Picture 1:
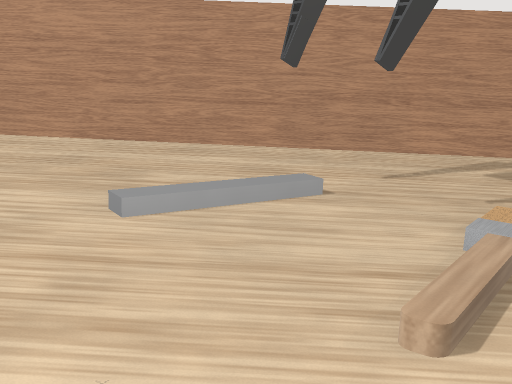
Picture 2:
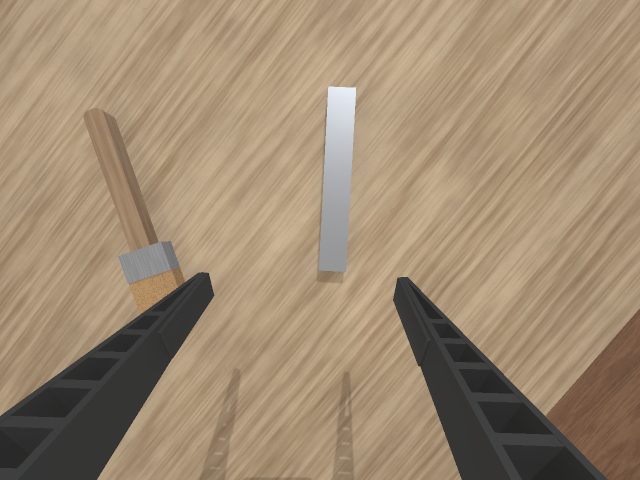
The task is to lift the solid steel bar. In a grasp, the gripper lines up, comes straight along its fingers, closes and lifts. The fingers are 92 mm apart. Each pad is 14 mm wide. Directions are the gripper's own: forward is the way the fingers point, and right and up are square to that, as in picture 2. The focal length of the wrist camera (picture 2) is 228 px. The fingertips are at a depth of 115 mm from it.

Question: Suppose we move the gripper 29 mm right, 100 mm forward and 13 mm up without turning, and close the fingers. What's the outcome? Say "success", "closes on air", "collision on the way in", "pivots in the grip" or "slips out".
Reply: success

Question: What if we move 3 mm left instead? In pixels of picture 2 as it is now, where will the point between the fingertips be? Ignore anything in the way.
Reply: (297, 286)

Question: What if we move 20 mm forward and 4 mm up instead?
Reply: (305, 258)
